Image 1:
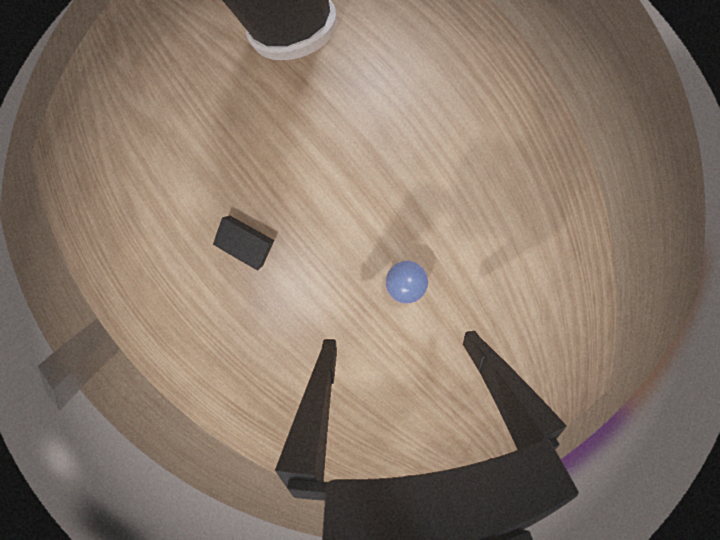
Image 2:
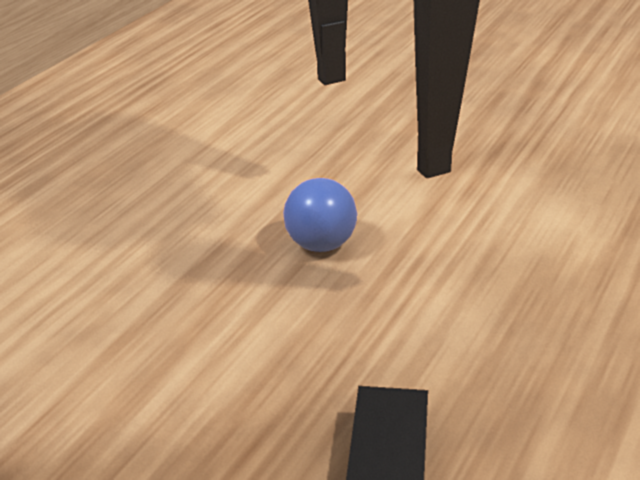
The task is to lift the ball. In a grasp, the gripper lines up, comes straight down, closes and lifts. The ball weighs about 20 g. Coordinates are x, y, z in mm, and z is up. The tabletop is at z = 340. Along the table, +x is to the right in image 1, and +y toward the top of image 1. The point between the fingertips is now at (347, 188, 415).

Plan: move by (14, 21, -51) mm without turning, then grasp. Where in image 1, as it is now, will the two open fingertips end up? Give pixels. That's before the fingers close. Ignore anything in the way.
(354, 293) and (460, 289)

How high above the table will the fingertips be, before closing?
24 mm

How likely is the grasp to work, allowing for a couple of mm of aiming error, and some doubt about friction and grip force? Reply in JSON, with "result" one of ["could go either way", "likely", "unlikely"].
{"result": "could go either way"}

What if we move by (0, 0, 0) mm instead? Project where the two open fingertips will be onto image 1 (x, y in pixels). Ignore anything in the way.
(336, 346) and (463, 338)

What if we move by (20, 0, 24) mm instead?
(363, 366) and (496, 352)

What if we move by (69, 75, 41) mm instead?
(460, 271) and (583, 266)

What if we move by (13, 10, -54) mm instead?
(353, 302) and (456, 298)

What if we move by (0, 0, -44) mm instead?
(339, 317) and (446, 312)

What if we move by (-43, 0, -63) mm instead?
(298, 307) and (400, 305)

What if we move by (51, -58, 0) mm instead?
(396, 394) and (495, 380)
